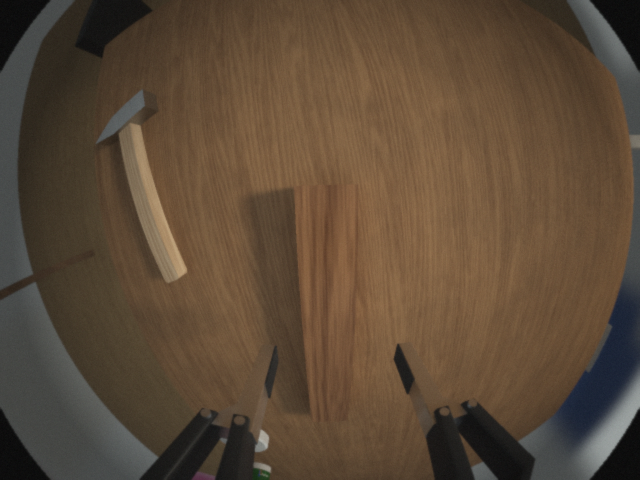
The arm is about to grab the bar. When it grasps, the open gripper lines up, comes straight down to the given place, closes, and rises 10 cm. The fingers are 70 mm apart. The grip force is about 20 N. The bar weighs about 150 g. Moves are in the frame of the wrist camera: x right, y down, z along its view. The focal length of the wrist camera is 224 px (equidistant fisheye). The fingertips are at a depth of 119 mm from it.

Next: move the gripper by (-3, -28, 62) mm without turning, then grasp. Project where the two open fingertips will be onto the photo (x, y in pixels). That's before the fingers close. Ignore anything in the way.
(286, 286) and (370, 286)

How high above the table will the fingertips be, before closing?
12 mm

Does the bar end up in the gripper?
Yes.
